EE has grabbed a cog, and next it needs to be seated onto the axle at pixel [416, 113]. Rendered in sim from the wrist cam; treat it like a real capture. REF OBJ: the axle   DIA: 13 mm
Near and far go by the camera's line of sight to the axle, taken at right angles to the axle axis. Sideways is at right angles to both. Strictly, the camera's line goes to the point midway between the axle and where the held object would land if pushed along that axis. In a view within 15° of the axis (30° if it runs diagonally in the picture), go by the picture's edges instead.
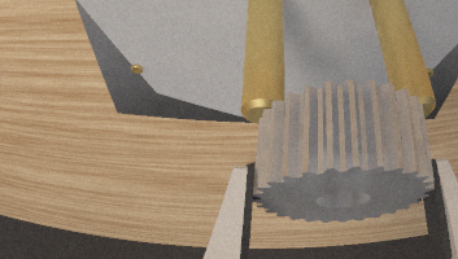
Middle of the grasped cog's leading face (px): (341, 125)
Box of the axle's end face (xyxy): [401, 103, 432, 121]
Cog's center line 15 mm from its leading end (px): (343, 177)
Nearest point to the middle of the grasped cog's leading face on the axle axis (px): (422, 135)
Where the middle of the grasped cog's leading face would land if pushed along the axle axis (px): (338, 100)
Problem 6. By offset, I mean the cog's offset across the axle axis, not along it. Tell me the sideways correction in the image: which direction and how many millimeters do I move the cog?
Right, 21.8 mm
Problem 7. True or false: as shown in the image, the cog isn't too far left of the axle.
False
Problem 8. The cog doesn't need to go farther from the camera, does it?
Yes, it does.
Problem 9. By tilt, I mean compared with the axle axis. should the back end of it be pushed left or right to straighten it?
right
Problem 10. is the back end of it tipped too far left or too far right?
left
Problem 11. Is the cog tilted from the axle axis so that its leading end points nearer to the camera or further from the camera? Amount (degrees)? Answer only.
3° nearer
